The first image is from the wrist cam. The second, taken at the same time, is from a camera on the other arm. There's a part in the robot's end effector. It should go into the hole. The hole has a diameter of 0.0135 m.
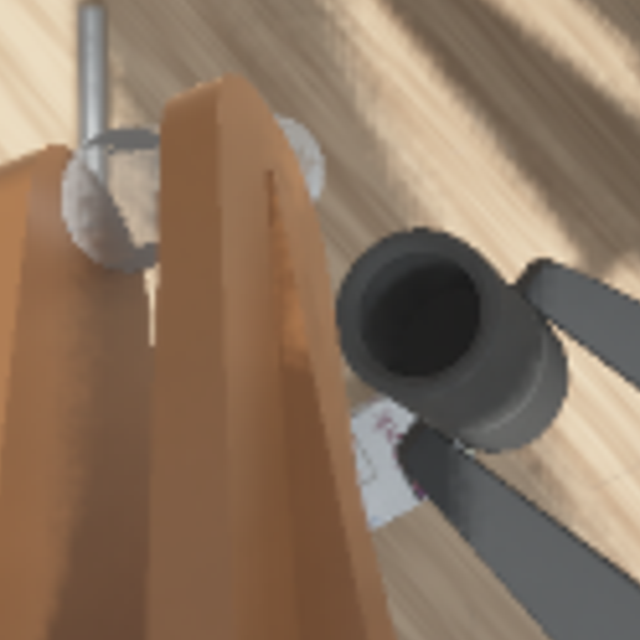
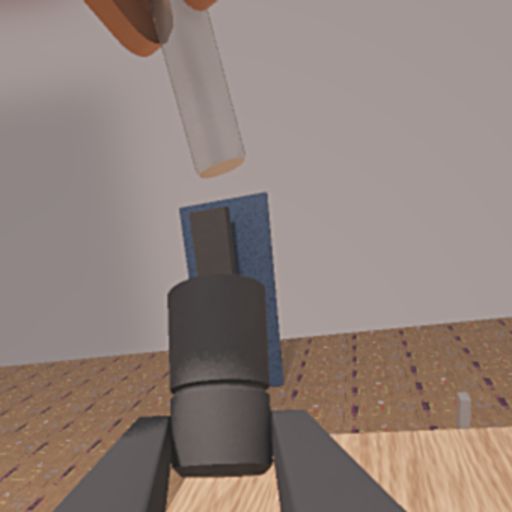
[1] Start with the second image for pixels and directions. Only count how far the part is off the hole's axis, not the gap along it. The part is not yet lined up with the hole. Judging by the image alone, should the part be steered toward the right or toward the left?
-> Toward the left
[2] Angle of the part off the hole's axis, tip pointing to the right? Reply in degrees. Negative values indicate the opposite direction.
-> 14
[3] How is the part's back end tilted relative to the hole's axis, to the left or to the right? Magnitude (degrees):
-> Left, 14°
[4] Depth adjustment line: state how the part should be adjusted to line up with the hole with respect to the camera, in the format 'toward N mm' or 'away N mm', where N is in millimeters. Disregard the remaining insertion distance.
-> toward 8.3 mm
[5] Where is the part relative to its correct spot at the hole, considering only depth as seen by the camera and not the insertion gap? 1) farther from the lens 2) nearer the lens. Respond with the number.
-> 1
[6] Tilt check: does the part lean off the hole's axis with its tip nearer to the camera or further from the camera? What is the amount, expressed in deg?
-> Further, 17°
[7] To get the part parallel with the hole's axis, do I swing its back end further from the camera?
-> Yes
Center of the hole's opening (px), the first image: (415, 311)
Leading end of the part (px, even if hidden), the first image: (271, 170)
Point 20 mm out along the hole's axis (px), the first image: (355, 261)
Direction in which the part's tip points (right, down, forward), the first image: [0.28, 0.02, 0.96]
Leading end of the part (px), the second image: (222, 168)
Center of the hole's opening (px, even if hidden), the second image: (215, 292)
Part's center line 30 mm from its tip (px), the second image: (179, 12)
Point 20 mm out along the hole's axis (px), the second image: (212, 191)
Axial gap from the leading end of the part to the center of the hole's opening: 29.4 mm
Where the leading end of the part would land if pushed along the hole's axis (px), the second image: (227, 306)
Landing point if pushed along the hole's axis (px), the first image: (368, 253)
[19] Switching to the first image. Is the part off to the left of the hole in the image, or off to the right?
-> It's off to the left.
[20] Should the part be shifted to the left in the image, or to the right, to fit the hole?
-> It should be shifted to the right.
